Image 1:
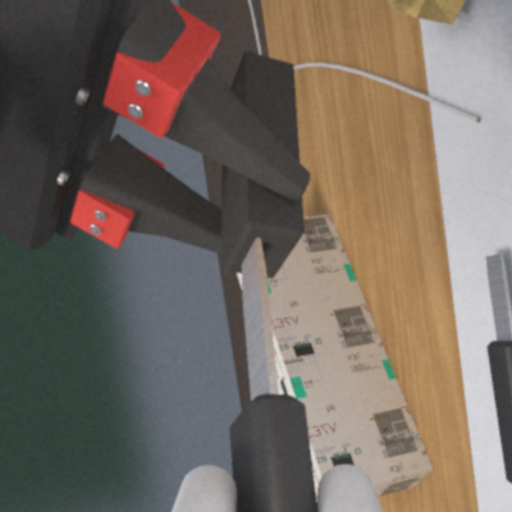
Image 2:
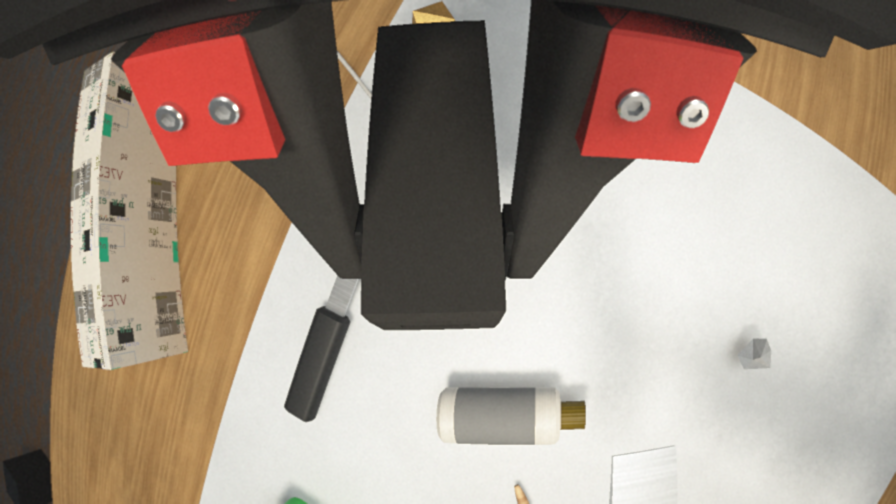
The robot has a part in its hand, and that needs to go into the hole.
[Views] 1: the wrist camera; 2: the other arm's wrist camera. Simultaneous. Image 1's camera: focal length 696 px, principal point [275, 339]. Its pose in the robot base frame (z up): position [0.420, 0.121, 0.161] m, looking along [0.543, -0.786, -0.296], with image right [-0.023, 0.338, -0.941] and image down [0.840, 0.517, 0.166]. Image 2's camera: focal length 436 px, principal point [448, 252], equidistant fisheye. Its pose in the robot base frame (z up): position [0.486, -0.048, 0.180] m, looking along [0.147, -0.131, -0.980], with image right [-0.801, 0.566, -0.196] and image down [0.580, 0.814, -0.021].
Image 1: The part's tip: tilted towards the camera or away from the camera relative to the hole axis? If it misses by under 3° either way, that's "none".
none
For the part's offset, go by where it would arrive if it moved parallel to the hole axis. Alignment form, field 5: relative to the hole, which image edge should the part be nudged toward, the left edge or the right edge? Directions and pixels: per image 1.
Right edge
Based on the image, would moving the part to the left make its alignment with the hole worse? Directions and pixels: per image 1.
Yes
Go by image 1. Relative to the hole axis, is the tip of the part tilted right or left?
left
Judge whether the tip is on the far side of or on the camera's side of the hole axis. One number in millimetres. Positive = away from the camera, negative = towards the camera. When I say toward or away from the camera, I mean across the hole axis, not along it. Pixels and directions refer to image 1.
-35.8
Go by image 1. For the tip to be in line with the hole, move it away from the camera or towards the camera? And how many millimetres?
35.8 mm away
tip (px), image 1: [251, 251]
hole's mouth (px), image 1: [262, 255]
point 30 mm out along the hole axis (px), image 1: [265, 349]
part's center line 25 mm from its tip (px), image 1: [260, 351]
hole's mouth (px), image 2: [435, 326]
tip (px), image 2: [644, 451]
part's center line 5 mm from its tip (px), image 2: [644, 480]
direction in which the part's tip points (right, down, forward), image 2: [-0.04, -0.97, 0.23]
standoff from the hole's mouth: 23.0 mm
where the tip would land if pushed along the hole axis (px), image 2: [636, 305]
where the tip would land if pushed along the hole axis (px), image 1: [249, 171]
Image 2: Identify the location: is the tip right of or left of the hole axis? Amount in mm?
34.5 mm right
